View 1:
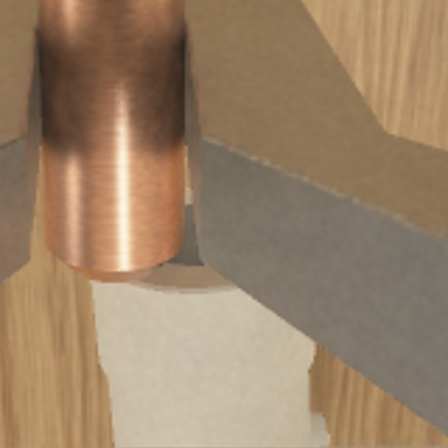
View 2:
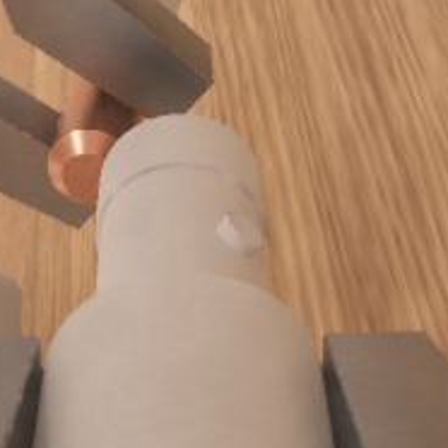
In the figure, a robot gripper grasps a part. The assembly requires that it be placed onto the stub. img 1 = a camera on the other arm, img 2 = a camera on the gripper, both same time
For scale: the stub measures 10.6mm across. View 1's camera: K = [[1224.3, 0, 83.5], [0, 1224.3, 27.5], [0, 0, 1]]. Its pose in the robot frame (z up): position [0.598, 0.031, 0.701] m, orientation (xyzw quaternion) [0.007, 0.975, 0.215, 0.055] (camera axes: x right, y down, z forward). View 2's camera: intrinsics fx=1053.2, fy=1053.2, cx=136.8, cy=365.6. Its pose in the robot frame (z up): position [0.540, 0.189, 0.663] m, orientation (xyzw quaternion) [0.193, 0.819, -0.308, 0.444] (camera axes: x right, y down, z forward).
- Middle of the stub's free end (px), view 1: (114, 262)
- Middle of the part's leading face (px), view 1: (198, 233)
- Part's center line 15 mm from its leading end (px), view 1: (208, 387)
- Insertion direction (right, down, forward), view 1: [-0.02, -0.96, -0.27]
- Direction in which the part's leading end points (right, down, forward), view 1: [-0.09, -0.95, -0.30]
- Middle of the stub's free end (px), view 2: (89, 177)
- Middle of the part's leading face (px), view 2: (179, 185)
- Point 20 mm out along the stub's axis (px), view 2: (65, 280)
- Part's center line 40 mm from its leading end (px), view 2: (182, 423)
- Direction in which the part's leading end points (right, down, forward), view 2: [0.03, -0.65, 0.76]
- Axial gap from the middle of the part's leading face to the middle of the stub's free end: 1.5 mm
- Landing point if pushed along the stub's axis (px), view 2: (180, 178)
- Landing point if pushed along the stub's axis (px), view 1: (198, 216)
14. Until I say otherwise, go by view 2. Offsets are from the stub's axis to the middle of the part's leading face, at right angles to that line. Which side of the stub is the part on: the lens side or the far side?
the lens side
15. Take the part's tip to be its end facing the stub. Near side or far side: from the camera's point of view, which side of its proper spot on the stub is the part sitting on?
Near side
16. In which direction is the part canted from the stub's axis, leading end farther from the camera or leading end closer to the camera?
Farther
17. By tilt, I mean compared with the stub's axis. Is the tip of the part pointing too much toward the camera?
No
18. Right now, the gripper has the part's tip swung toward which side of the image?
Left
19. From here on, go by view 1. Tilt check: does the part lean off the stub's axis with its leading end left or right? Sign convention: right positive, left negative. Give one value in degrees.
-4
